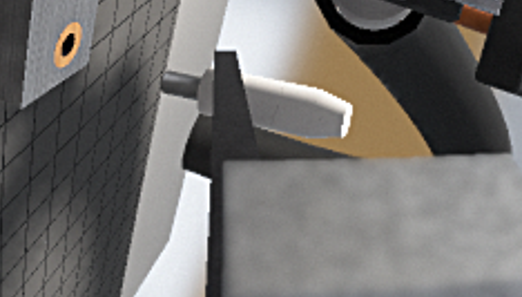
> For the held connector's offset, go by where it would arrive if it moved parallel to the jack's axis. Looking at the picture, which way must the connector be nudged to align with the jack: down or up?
Down
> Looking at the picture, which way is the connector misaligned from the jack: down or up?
Up
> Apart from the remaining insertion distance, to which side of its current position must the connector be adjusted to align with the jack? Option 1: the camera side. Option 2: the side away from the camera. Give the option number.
1
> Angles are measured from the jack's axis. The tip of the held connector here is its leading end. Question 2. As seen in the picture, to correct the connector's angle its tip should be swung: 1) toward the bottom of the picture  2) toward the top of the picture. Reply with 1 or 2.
2
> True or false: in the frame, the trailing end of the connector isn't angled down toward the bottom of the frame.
True
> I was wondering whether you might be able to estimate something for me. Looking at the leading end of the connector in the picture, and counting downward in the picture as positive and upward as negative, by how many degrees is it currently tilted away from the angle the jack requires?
+10°
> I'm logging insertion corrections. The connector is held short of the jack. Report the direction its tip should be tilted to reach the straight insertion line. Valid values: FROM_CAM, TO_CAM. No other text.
TO_CAM
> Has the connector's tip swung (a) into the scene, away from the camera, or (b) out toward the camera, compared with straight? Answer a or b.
a
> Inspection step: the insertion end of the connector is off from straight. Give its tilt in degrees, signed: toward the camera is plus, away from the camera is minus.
-8°
